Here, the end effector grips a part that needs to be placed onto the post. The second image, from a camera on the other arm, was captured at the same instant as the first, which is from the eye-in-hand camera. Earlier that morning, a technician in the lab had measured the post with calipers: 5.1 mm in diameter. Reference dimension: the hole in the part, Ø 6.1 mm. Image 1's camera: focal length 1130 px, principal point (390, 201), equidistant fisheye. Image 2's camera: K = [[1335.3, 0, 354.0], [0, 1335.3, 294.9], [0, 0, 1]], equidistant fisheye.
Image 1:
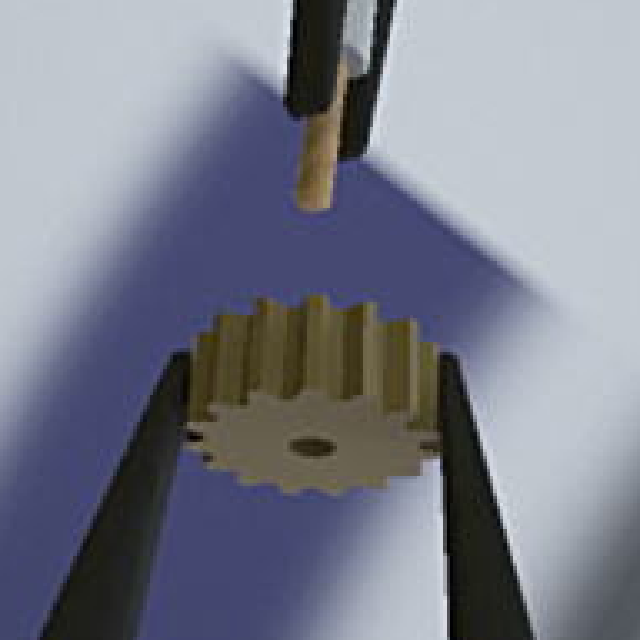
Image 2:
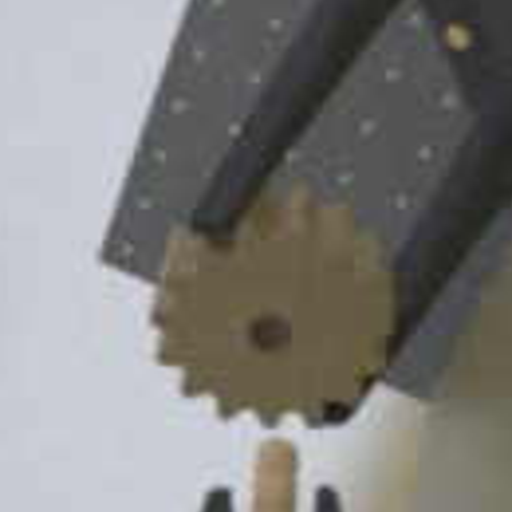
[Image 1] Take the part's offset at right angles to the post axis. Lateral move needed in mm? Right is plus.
-3.0 mm
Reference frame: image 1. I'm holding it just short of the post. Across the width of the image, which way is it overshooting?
To the right.
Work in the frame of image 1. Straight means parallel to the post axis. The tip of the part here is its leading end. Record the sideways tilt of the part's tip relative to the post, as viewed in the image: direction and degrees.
Left, 3°
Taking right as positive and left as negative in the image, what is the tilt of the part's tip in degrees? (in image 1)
-3°
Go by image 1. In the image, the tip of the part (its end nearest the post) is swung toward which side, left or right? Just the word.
left
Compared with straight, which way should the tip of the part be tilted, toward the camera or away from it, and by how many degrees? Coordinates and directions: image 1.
Toward the camera, 3°
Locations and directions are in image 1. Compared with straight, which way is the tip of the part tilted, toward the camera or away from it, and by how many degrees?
Away from the camera, 3°
